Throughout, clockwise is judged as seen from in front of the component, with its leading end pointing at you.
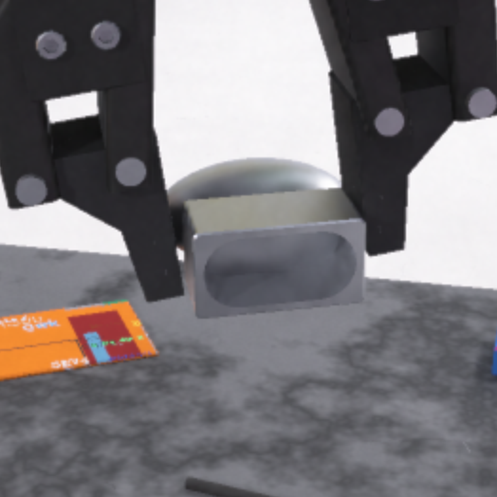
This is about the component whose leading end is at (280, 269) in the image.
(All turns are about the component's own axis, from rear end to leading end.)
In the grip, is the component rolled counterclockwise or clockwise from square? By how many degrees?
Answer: 7° clockwise
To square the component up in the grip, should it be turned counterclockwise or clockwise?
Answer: counterclockwise
